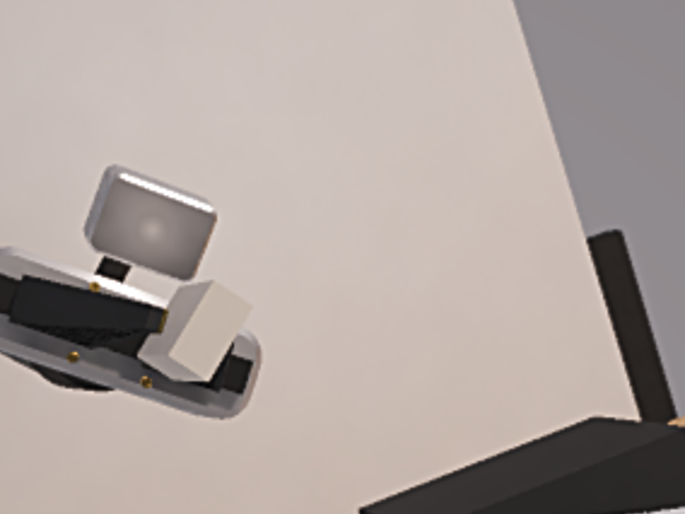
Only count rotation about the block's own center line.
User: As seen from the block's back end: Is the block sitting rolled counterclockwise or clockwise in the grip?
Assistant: Counterclockwise
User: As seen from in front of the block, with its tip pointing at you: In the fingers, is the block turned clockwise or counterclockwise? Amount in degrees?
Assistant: 14° clockwise
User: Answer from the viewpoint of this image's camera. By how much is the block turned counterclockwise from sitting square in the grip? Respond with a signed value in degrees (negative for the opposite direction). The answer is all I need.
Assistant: -14
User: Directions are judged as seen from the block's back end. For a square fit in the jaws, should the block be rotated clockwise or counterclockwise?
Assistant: Clockwise
